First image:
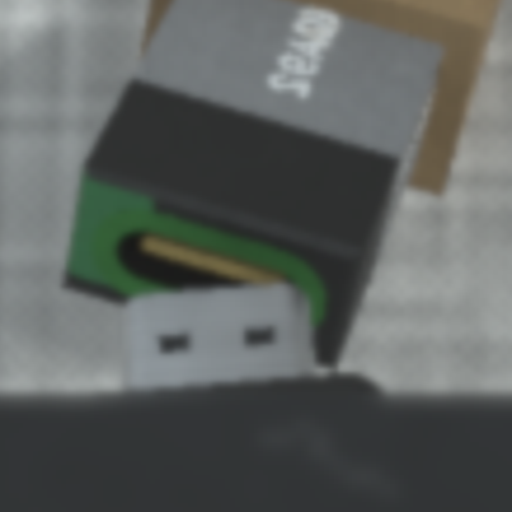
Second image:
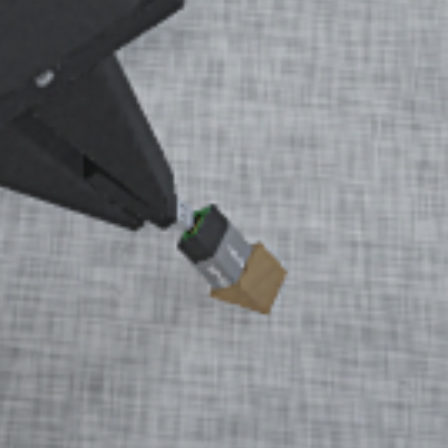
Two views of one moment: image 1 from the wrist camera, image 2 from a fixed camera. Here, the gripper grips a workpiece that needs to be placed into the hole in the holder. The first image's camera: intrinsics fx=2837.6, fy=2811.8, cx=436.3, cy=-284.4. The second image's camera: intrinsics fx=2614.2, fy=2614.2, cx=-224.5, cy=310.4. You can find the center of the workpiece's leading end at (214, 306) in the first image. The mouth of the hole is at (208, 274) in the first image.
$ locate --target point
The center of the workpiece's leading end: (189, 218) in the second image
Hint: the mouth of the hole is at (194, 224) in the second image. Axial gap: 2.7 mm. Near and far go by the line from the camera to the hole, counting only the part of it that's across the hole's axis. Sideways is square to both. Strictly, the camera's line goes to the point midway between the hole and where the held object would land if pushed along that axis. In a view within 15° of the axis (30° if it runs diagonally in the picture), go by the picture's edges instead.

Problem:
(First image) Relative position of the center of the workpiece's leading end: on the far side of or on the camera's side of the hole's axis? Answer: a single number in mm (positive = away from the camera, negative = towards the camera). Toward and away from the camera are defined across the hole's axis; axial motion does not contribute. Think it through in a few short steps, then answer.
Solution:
The first image: tip at (214, 306), hole at (208, 274)
The second image: tip at (189, 218), hole at (194, 224)
Let g be the gap along the axis, d the offset away from the first image's camera, and s the offset to the right in the first image
s ≈ 0.9 mm
In the first image it looks 1.1 mm out along the axis: 0.67 g + 0.74 d = 1.1
In the second image it looks 2.0 mm out along the axis: 0.92 g + 0.31 d - 0.24 s = 2.0
Solving: g = 2.7 mm, d = -1.0 mm
Answer: -1.0

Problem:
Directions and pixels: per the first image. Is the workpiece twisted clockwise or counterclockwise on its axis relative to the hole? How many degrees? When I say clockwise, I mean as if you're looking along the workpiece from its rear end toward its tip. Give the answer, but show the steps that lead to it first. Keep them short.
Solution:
Across its tip, its midline runs from (121, 313) to (307, 298)
Matched to the hole, that would run from (122, 300) to (305, 311)
So it's rolled about 11° counterclockwise
Answer: 11° counterclockwise

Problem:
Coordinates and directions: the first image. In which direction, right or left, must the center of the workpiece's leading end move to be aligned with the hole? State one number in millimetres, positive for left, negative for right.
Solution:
0.9

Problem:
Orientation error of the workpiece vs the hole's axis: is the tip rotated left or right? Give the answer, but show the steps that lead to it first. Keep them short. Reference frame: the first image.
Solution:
Tip at (214, 306)
10 mm back along its center line: (225, 478)
If it were straight, that would be at (145, 459)
The difference has a component of 80.9 px right
At about 24.26 px/mm, that's 80.9 / 24.26 = 3.3 mm
Its rear end leans asin(3.3 / 10) = 19° that way, so its tip points left
Answer: left

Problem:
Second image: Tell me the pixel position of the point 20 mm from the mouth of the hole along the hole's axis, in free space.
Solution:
(146, 170)

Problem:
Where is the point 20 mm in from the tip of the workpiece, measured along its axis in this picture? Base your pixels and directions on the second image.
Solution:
(133, 185)

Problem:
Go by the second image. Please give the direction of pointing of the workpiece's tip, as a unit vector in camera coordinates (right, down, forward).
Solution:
[0.78, 0.41, 0.47]

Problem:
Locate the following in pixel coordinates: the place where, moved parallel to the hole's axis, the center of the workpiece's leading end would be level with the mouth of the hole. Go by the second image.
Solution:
(195, 225)

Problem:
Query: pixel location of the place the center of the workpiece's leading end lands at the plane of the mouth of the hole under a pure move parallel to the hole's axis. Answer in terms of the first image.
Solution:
(231, 268)

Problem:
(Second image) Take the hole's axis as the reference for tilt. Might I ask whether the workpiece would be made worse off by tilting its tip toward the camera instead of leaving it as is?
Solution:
No

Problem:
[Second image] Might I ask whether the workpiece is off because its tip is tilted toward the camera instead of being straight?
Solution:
No
